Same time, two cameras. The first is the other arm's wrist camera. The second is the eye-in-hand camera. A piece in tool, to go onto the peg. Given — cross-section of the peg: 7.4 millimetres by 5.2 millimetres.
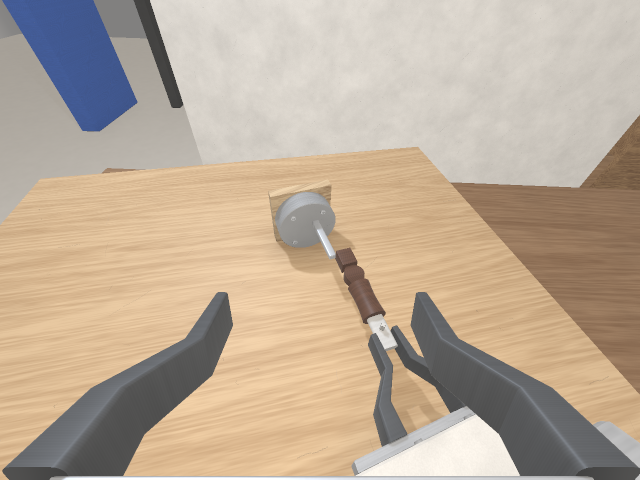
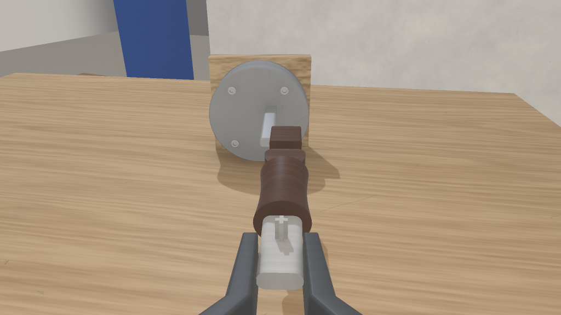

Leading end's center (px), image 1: (342, 253)
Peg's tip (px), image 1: (333, 257)
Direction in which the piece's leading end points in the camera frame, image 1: [-0.32, -0.71, 0.63]
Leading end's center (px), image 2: (286, 137)
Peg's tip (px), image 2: (267, 143)
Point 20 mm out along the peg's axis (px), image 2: (265, 161)
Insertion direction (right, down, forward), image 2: [0.01, -0.44, 0.90]
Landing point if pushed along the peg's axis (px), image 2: (286, 136)
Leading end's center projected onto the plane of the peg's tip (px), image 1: (342, 252)
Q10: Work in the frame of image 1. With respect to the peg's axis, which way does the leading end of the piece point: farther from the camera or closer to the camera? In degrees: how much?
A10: Closer, 1 degree
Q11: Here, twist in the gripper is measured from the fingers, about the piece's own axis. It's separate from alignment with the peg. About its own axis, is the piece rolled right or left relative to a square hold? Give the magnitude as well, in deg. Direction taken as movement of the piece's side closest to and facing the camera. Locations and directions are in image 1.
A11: 0 degrees
